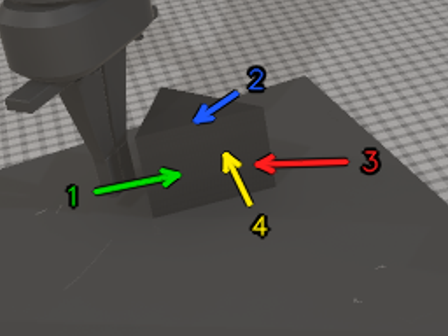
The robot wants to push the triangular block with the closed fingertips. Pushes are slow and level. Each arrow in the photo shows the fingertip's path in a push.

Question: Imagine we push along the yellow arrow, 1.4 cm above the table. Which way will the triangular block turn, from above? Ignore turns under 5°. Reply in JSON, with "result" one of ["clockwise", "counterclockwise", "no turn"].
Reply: {"result": "counterclockwise"}
